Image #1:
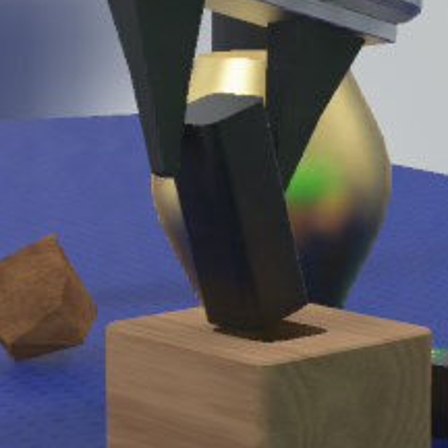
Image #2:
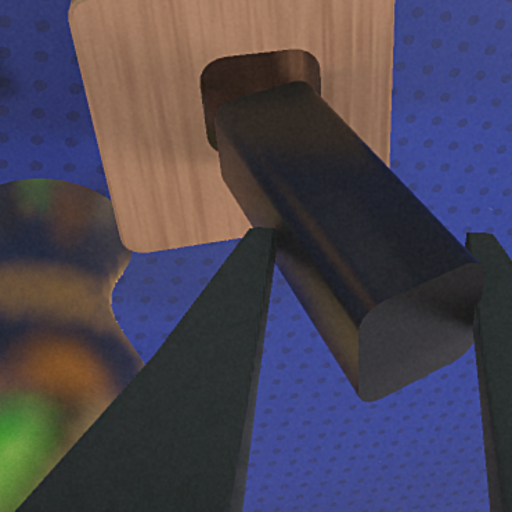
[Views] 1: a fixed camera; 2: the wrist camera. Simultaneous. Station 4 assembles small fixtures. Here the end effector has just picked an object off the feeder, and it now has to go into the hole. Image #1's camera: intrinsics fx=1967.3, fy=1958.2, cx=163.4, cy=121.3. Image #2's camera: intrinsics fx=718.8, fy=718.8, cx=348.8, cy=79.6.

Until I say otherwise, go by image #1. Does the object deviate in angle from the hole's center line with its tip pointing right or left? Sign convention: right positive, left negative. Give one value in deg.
12
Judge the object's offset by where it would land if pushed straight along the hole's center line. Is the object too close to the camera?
No.
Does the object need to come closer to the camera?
Yes.
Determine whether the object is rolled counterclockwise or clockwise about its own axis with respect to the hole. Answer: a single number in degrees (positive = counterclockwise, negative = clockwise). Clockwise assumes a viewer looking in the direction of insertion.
0
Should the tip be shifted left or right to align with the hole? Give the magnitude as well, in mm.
right, 3.5 mm
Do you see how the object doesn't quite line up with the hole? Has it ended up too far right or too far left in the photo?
It's ended up too far left.
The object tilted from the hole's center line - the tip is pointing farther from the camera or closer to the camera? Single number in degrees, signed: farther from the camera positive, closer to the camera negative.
11
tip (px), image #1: [257, 311]
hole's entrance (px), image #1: [269, 330]
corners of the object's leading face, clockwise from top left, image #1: [201, 321], [259, 289], [314, 301], [255, 334]
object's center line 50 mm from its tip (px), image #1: [220, 150]
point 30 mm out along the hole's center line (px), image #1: [269, 227]
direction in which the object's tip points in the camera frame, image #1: [0.22, 0.94, 0.28]
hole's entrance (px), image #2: [263, 103]
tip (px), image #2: [267, 133]
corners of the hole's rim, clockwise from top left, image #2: [196, 59], [319, 45], [322, 143], [209, 158]
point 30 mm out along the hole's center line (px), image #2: [281, 188]
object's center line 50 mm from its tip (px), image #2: [380, 280]
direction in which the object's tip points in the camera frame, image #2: [-0.48, -0.46, 0.75]
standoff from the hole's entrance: 4.8 mm
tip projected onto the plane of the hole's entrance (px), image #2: [265, 122]
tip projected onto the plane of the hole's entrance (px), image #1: [257, 327]
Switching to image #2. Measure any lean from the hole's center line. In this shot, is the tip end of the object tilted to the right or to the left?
It's tilted to the left.
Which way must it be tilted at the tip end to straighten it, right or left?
right
